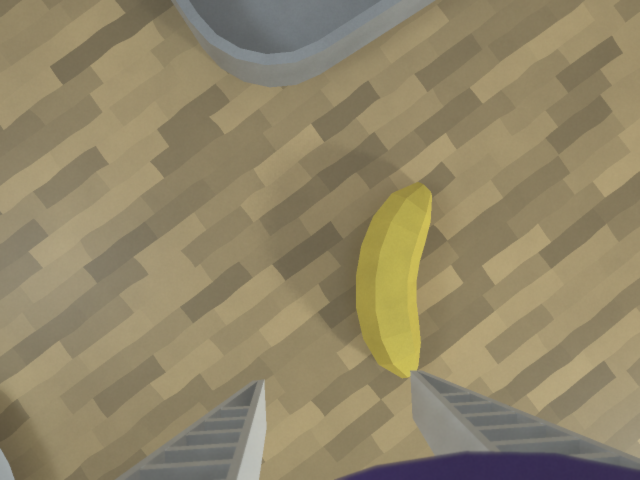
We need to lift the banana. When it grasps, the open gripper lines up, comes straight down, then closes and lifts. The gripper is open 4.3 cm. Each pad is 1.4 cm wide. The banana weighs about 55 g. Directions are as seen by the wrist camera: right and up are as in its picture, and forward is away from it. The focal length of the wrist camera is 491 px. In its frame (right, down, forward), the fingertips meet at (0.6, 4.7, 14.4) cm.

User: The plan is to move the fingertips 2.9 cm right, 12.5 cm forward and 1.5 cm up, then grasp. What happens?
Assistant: It's held firmly, and lifts cleanly.

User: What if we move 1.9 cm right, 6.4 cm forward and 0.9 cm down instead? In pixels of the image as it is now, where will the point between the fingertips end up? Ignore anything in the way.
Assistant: (377, 371)

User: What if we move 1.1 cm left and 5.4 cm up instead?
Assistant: (301, 213)

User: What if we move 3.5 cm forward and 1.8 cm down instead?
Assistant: (335, 417)

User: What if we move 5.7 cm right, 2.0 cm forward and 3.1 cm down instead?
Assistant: (506, 473)

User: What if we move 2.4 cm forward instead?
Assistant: (336, 376)

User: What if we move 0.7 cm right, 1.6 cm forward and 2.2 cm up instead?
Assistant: (357, 315)

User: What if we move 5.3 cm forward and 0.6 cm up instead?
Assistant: (333, 340)

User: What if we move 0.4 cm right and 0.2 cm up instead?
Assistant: (351, 393)
